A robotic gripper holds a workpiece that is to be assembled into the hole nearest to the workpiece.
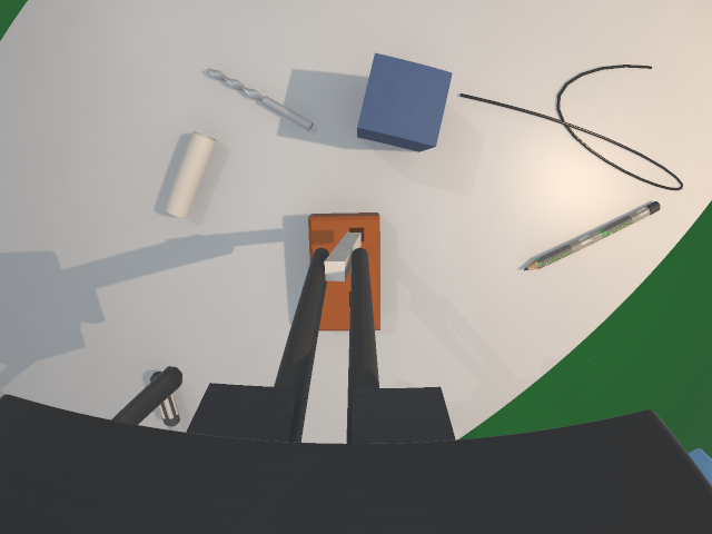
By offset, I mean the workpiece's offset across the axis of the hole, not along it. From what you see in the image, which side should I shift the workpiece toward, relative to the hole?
The right
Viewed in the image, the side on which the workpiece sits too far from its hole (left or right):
Left
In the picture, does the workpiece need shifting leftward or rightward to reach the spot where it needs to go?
It needs shifting rightward.
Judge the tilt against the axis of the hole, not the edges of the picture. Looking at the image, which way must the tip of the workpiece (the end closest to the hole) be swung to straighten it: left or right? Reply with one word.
left
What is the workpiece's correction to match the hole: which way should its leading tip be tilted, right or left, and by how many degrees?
Left, 6 degrees
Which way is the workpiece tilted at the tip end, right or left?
Right
